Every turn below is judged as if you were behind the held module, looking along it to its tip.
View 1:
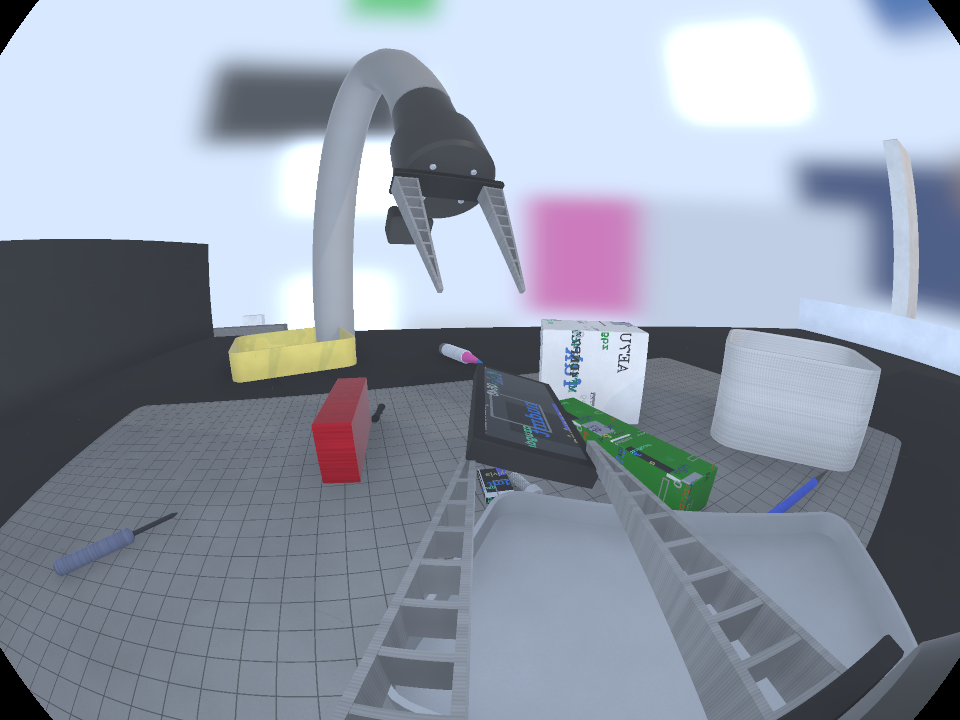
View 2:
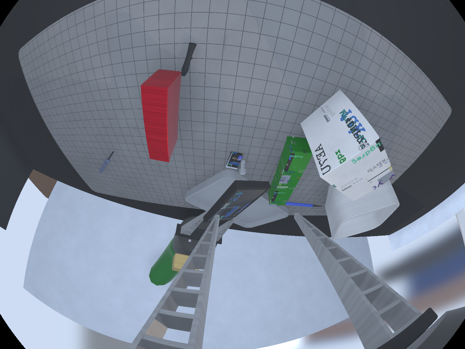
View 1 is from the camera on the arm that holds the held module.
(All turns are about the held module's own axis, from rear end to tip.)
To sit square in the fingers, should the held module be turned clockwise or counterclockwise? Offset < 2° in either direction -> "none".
Counterclockwise
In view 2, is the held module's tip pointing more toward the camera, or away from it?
Toward
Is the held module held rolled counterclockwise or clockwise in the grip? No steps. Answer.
Clockwise
